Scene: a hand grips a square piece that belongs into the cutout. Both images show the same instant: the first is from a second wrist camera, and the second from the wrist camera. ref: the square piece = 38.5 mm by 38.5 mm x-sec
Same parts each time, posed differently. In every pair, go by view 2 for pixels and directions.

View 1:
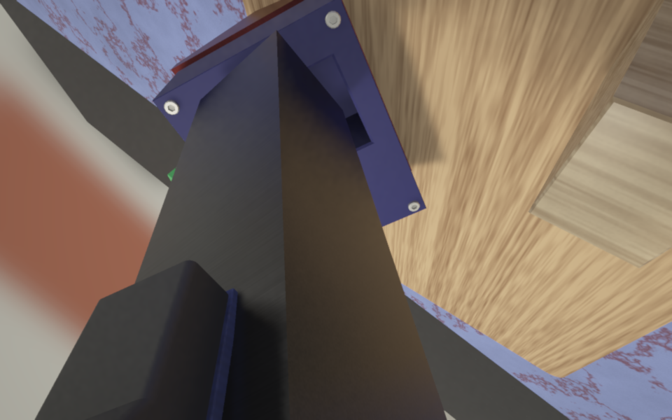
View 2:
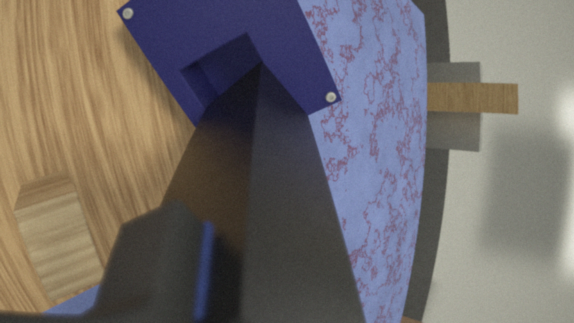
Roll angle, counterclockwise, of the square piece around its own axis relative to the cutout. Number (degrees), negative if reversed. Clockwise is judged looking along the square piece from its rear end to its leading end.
12
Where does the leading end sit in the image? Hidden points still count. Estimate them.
(257, 109)

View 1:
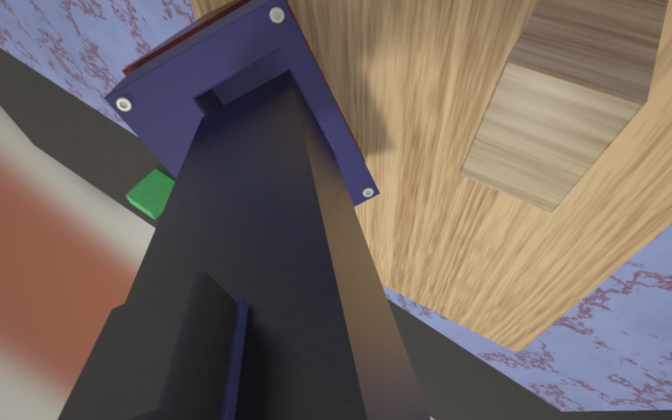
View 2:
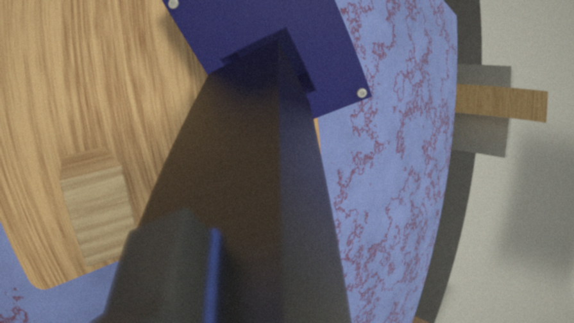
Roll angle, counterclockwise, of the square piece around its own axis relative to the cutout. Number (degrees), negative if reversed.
0
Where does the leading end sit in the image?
(260, 87)
